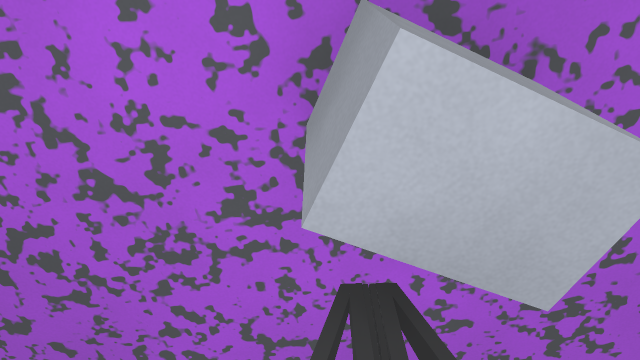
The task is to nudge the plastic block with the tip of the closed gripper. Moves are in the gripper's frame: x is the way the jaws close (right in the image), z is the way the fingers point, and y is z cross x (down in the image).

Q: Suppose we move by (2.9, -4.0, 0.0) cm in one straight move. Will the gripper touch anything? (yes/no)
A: yes

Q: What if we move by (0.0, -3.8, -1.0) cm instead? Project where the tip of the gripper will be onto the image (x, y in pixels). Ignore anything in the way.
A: (388, 147)

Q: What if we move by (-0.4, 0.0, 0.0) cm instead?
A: (349, 290)

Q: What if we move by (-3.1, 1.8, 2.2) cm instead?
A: (245, 282)
